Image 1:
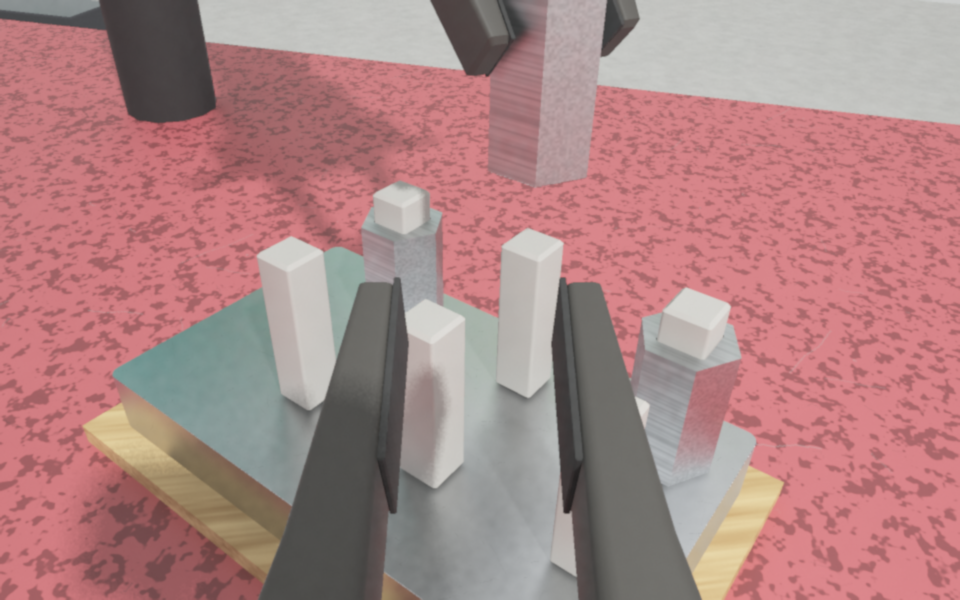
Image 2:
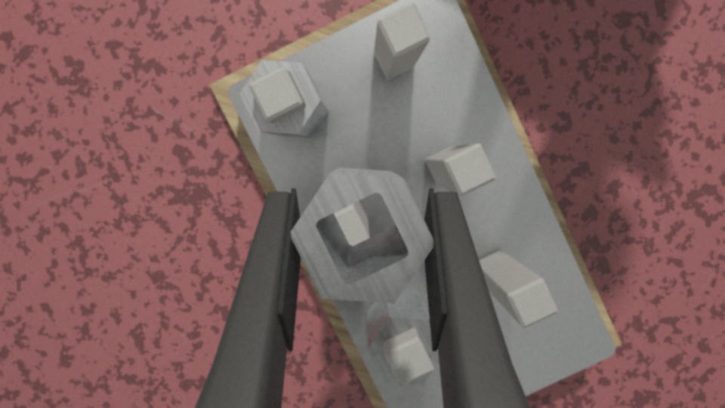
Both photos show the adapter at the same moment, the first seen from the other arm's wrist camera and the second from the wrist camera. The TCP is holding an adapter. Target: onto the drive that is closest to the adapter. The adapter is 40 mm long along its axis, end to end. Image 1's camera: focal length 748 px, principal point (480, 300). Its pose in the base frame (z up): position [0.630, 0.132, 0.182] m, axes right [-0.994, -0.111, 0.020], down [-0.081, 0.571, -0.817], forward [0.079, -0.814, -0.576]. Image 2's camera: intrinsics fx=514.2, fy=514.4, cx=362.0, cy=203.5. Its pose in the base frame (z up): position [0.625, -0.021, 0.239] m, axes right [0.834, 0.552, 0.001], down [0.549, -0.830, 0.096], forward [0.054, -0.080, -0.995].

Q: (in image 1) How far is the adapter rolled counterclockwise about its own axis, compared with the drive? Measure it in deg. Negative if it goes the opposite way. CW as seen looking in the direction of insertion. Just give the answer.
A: 0
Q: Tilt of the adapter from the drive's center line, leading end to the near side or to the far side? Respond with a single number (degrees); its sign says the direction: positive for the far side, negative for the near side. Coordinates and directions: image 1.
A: 0
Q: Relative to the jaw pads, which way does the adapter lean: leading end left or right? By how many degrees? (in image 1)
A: 0 degrees
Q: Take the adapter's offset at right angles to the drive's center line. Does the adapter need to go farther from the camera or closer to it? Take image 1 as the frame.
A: Farther from the camera, by 10.7 mm.
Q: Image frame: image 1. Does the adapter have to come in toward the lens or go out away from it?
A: out
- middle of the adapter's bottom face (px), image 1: (538, 163)
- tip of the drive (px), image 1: (532, 241)
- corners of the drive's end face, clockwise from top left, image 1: (505, 243), (527, 227), (560, 240), (538, 256)
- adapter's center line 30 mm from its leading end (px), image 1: (547, 34)
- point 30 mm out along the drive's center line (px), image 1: (540, 137)
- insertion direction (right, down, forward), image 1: [-0.02, 0.82, 0.58]
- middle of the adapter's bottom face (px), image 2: (362, 213)
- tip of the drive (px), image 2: (343, 231)
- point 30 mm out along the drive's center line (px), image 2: (339, 249)
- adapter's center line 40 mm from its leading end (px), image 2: (362, 238)
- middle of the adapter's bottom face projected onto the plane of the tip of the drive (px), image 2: (362, 203)
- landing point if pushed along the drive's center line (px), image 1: (531, 262)
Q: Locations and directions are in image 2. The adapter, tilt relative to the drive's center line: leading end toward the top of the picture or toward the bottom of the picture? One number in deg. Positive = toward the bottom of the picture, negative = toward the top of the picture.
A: 0
